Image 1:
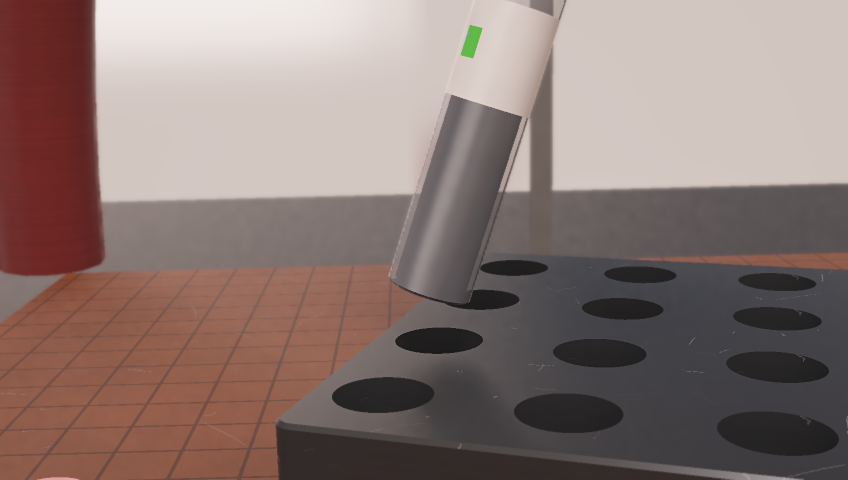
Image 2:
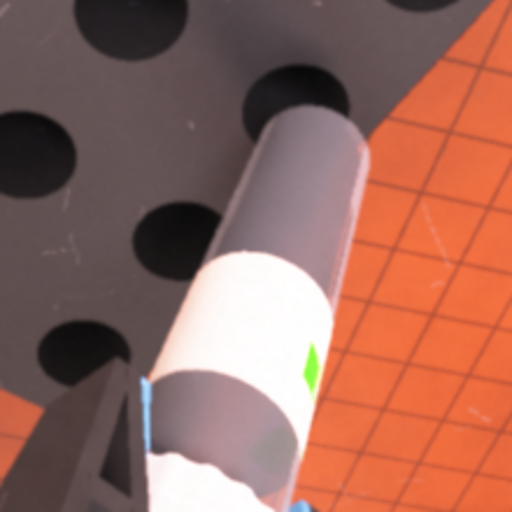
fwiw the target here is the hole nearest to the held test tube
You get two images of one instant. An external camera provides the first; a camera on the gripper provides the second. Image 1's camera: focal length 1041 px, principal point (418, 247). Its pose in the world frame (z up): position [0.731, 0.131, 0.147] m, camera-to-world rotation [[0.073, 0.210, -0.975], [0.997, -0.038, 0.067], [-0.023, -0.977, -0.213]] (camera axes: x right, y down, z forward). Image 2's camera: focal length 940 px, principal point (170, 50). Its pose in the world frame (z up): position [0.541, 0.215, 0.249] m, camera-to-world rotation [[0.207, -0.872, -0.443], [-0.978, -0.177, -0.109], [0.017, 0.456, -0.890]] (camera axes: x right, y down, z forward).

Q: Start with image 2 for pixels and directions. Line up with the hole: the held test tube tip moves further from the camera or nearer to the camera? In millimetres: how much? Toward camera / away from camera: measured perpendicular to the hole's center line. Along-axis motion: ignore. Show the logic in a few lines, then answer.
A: Image 2: tip at (313, 153), hole at (295, 111)
Image 1: tip at (428, 291), hole at (439, 340)
Let g be the gap along the axis, d the offset away from image 2's camera, and s the offset to the right in image 2
s ≈ 1.6 mm
In image 2 it looks 10.3 mm out along the axis: 0.53 g + 0.85 d - 0.01 s = 10.3
In image 1 it looks 14.6 mm out along the axis: 0.95 g + 0.25 d - 0.16 s = 14.6
Solving: g = 14.9 mm, d = 2.9 mm
So: 2.9 mm nearer

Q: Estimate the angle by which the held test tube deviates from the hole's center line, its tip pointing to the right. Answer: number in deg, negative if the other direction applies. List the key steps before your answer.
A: Tip at (313, 153)
50 mm back along its center line: (268, 286)
If it were straight, that would be at (355, 304)
The difference has a component of 79.5 px to the left
At about 5.45 px/mm, that's 79.5 / 5.45 = 14.6 mm
Its back end leans asin(14.6 / 50) = 17° that way, so its tip points to the right
So: 17

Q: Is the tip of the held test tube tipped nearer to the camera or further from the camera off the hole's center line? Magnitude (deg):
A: 8 degrees further

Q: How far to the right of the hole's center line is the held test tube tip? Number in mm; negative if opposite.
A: 1.6
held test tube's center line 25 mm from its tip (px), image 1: (453, 212)
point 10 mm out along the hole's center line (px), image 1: (438, 308)
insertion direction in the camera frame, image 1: [0.02, 0.98, 0.21]
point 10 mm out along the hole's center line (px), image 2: (301, 133)
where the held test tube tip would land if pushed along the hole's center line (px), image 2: (304, 119)
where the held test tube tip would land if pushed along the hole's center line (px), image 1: (429, 338)
